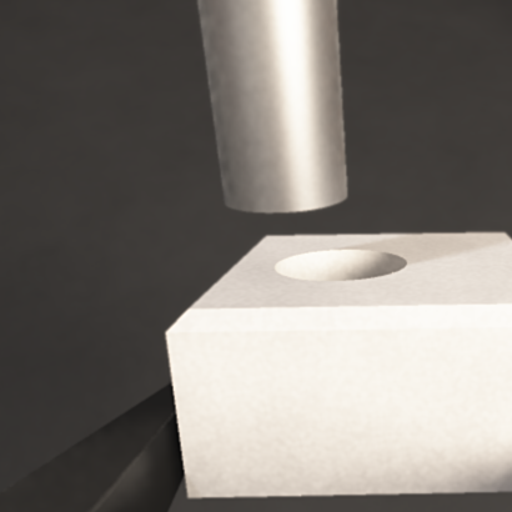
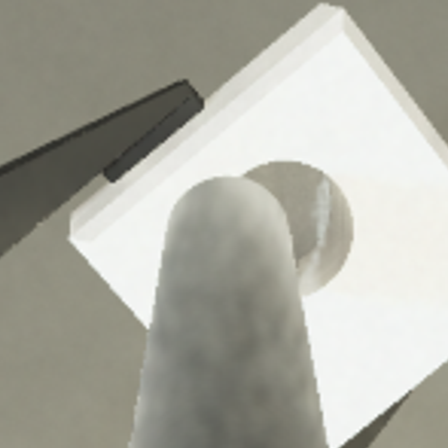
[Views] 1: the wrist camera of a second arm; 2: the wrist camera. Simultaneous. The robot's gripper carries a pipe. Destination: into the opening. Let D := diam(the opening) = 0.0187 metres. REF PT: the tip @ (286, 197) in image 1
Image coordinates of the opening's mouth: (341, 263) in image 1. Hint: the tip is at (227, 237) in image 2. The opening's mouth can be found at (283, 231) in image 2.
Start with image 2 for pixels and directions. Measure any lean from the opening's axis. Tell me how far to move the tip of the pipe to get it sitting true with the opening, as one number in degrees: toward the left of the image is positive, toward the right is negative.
4.5°
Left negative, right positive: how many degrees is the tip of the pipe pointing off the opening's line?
4.5°
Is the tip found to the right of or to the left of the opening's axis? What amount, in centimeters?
0.8 cm left
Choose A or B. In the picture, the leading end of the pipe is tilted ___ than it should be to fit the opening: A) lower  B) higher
B
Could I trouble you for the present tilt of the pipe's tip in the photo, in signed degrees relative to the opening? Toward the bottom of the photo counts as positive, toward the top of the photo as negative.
-2.9°
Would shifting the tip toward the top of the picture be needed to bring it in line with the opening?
no
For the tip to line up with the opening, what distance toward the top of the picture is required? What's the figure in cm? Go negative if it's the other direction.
-0.1
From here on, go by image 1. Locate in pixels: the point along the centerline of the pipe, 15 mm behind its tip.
(275, 73)
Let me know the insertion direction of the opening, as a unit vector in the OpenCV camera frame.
[0.01, 0.96, 0.29]
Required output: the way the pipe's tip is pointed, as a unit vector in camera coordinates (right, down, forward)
[0.02, 0.93, 0.38]
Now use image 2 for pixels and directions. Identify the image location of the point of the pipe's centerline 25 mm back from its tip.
(228, 290)
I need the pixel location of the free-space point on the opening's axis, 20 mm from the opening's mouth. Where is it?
(303, 260)
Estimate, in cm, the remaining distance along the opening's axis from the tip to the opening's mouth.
1.0 cm
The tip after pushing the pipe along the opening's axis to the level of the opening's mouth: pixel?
(221, 223)
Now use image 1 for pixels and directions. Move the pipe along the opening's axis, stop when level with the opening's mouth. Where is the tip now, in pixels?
(292, 274)
